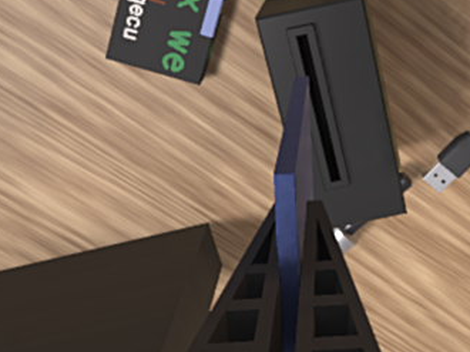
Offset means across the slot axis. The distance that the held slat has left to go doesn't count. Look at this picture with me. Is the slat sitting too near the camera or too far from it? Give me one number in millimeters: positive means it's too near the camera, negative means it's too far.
-2.1 mm

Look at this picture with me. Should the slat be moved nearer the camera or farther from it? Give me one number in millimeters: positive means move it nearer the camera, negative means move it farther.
+2.1 mm

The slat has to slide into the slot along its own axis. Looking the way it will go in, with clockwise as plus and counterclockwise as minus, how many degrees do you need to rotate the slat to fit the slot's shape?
-10°

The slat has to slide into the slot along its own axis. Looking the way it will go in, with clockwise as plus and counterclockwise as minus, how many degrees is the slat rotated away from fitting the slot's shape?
+10°

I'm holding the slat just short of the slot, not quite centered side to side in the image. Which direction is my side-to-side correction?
Rightward.

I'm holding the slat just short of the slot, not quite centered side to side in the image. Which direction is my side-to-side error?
Leftward.

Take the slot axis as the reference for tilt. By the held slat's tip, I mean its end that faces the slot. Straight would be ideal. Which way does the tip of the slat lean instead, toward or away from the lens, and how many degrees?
Away from the lens, 2°

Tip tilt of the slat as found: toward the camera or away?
As found, the tip is tilted 2° away from the camera.

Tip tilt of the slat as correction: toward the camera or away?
As correction, the tip should be tilted 2° toward the camera.
